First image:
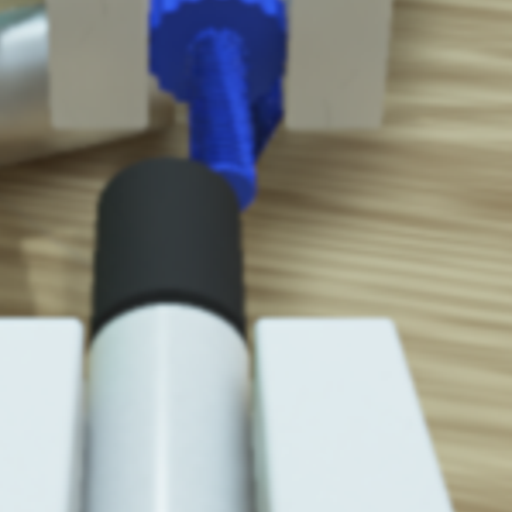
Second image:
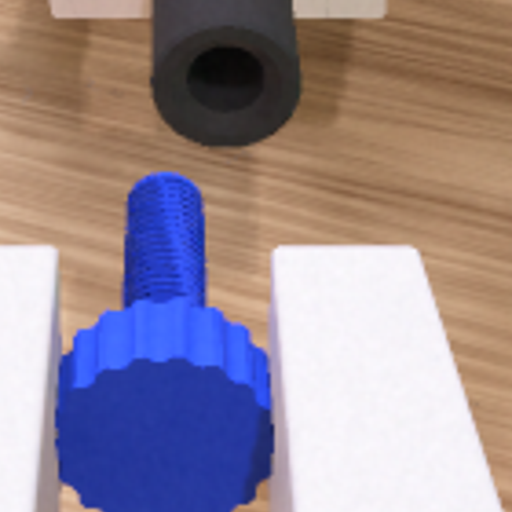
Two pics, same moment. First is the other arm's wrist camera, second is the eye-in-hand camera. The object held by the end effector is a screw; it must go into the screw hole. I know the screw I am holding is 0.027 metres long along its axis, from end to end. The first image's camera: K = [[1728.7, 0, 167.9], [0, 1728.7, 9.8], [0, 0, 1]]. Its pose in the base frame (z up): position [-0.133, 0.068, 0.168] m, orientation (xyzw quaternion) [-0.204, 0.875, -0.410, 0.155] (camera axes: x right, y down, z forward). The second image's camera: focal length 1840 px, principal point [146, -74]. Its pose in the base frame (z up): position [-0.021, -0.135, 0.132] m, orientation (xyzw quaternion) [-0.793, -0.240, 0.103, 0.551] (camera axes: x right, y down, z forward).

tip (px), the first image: [223, 192]
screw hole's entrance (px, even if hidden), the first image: [168, 210]
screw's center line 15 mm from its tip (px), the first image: [218, 90]
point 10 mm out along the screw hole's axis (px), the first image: [168, 135]
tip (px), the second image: [164, 202]
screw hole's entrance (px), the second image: [226, 87]
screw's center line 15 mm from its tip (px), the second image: [164, 327]
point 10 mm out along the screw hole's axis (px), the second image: [230, 158]
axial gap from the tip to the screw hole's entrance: 8.4 mm
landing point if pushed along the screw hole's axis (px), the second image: [165, 142]
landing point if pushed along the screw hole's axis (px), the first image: [225, 257]
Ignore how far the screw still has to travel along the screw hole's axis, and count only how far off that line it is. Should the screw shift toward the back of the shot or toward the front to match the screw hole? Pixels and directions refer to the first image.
Toward the front
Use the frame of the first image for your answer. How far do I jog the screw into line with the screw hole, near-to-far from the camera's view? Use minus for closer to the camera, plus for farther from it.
-5.2 mm
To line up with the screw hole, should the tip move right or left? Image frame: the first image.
left
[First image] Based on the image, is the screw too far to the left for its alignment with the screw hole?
No
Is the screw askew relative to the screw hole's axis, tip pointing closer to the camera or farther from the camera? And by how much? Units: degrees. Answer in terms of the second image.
0 degrees
